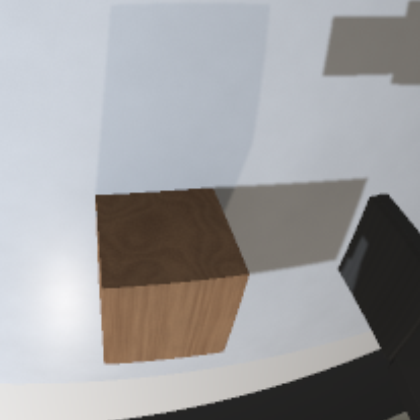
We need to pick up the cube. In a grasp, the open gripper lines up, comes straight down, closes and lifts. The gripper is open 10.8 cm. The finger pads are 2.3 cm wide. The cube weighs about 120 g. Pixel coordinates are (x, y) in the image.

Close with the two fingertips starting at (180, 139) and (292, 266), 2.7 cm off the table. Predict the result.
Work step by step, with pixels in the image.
Way in: clear.
The fingers overlap it by 3.2 cm from their tips.
They only catch its edge, so the first finger pushes it aside.
Answer: A finger catches its edge, and pushes it aside.
